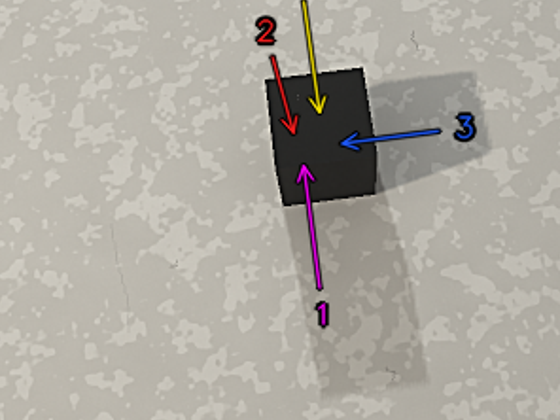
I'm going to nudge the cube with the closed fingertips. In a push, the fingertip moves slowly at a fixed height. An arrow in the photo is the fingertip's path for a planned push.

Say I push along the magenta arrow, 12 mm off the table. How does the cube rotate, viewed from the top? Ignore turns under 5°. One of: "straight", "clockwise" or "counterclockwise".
clockwise
